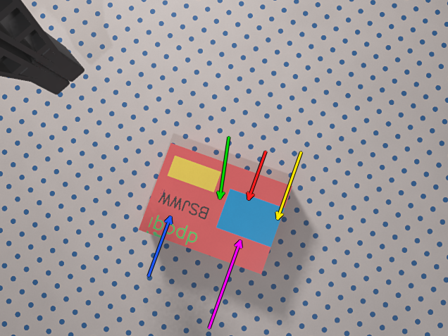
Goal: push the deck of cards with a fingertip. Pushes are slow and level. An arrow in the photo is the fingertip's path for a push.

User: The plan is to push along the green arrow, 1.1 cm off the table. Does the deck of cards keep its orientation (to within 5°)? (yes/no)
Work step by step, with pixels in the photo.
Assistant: The push goes from (228, 137) to (219, 198).
In the photo, it goes mostly down.
The center of mass is at (217, 207).
The push's line passes through the center of mass.
Pushing down, through the center of mass, slides it with almost no turn.
Answer: yes
